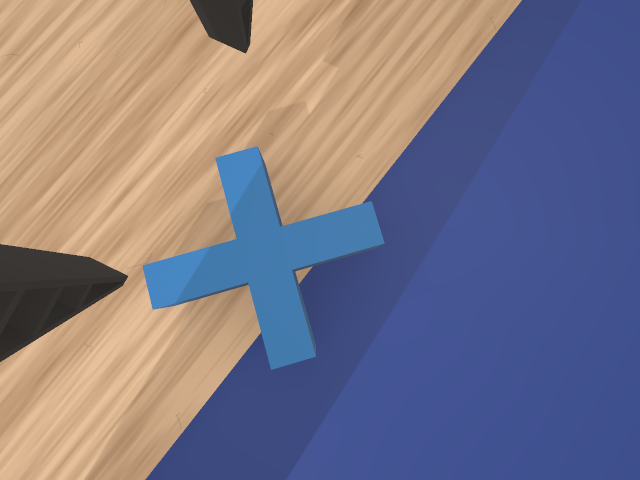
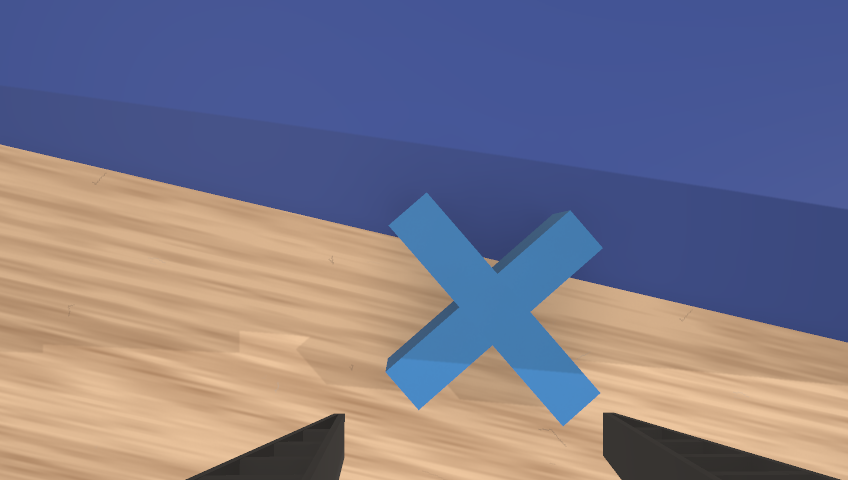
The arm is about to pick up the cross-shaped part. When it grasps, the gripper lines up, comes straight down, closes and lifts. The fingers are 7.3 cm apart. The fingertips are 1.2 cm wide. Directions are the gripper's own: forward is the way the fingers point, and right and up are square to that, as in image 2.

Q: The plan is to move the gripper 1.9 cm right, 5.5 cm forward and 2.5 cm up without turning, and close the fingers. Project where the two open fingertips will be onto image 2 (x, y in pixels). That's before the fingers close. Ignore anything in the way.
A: (410, 318) and (599, 319)

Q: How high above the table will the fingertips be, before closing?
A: 2.7 cm

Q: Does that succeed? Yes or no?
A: No

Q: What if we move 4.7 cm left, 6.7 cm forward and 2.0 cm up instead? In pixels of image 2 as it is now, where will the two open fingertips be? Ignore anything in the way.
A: (245, 326) and (427, 326)

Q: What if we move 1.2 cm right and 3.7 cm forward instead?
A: (391, 398) and (598, 397)

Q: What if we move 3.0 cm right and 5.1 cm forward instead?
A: (440, 387) and (632, 386)

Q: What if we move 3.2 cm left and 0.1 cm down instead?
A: (230, 439) and (492, 438)

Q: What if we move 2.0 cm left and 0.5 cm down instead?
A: (272, 453) and (533, 452)

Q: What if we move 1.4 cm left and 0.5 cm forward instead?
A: (296, 429) and (548, 428)
